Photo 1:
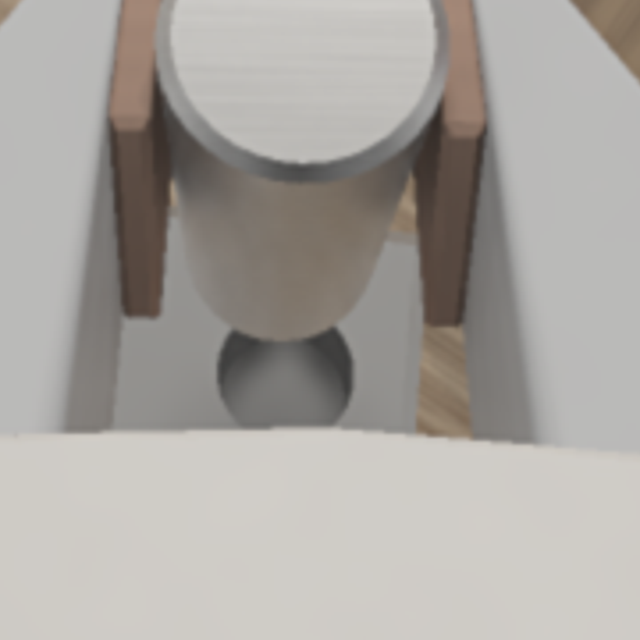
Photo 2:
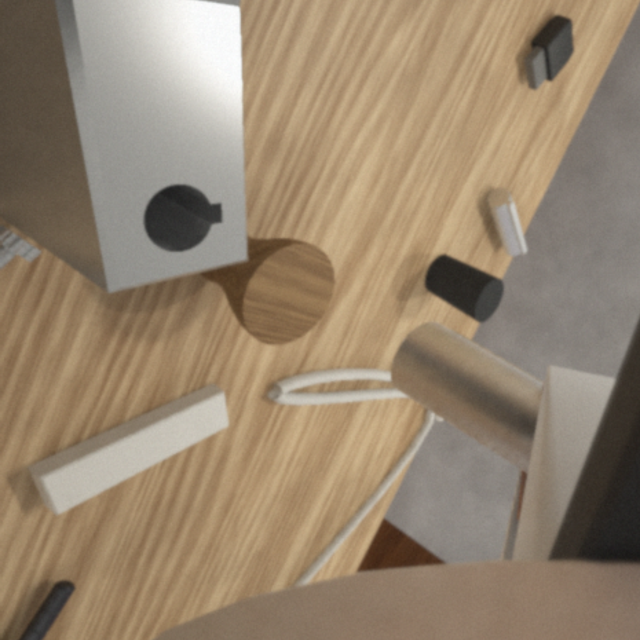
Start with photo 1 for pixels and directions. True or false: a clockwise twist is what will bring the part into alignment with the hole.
True
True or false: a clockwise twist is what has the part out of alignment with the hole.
False
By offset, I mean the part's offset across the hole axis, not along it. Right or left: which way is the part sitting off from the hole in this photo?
left
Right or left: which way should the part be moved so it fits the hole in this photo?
right
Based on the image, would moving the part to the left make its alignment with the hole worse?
Yes
